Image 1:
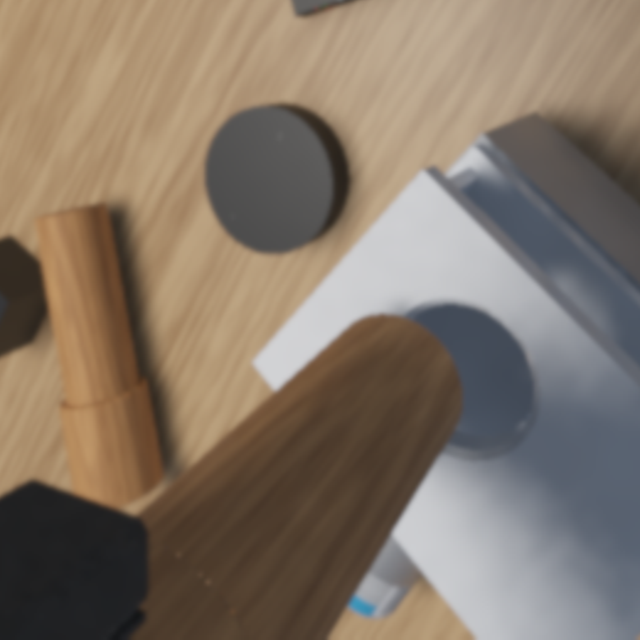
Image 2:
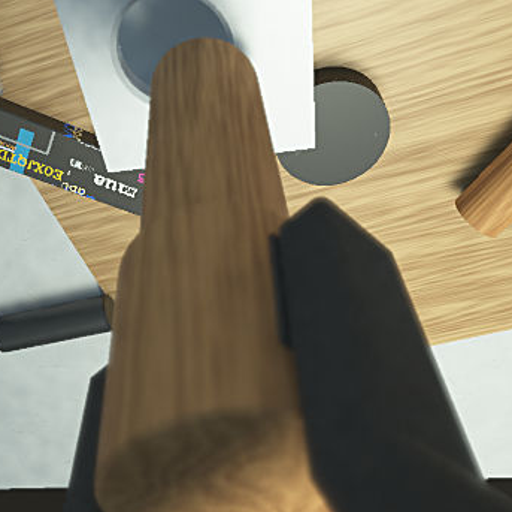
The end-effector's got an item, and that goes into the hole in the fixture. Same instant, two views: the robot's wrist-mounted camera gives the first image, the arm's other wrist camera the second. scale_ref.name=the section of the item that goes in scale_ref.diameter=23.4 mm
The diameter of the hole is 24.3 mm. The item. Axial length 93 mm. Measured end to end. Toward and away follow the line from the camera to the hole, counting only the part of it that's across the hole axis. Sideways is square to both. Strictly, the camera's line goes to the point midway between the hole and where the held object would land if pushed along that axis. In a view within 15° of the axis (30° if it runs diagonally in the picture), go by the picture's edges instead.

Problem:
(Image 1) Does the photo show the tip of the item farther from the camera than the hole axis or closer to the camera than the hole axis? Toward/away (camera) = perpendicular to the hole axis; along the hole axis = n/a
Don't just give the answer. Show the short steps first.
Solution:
Image 1: leading end at (393, 383), hole at (458, 378)
Image 2: leading end at (205, 93), hole at (173, 53)
Let g be the gap along the axis, d the offset away from image 1's camera, and s the offset to the right in image 1
s ≈ -7.1 mm
In image 1 it looks 7.5 mm out along the axis: 0.49 g + 0.87 d + 0.05 s = 7.5
In image 2 it looks 7.0 mm out along the axis: 0.4 g - 0.3 d - 0.86 s = 7.0
Solving: g = 6.3 mm, d = 5.5 mm
So: Farther

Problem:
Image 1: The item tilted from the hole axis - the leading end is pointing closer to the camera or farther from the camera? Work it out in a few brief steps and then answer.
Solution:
If it were straight, the item would be seen about 32° from end-on
It's seen about 35° from end-on
Its tail end leans 35 - 32 = 3° farther from the camera, so its leading end points closer to the camera
So: Closer

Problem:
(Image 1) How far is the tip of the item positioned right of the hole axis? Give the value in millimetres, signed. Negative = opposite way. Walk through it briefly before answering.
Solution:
Leading end at (393, 383), hole at (458, 378)
Gap along the axis ≈ 6.2 mm
Pushed straight in, it lands at (407, 369)
Its miss has a component of 45.3 px left
Scale that way ≈ 6.36 px/mm
Offset = 45.3 / 6.36 = 7.1 mm
So: -7.1
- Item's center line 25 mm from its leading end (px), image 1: (323, 468)
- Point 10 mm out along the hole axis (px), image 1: (438, 404)
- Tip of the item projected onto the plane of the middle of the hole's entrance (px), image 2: (205, 80)

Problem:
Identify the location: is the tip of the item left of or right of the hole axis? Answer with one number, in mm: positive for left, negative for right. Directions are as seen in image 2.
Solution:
-7.2
